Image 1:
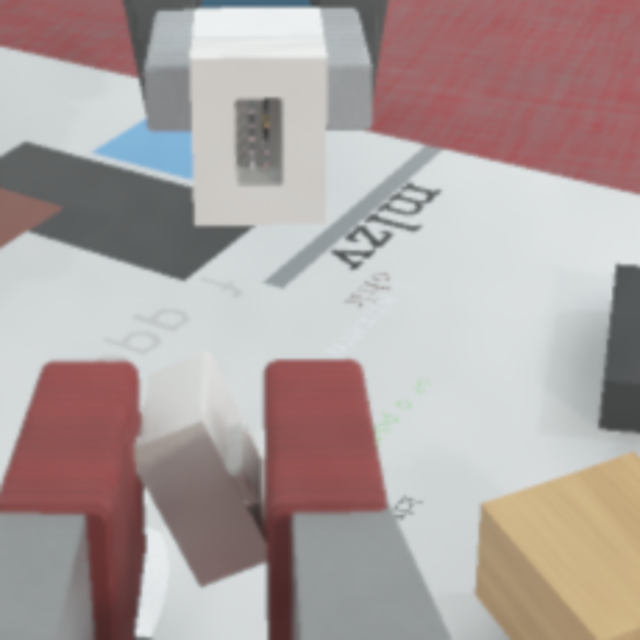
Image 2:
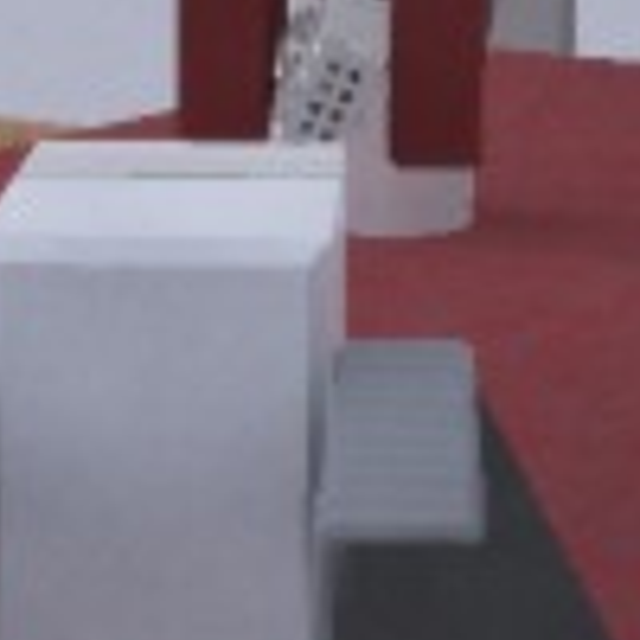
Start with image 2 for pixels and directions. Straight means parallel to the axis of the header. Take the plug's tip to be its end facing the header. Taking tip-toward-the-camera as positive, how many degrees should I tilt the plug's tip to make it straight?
8 degrees
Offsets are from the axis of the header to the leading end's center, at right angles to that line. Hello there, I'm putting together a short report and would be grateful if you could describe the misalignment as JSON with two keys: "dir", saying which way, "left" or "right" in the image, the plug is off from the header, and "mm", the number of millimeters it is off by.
{"dir": "right", "mm": 5.5}
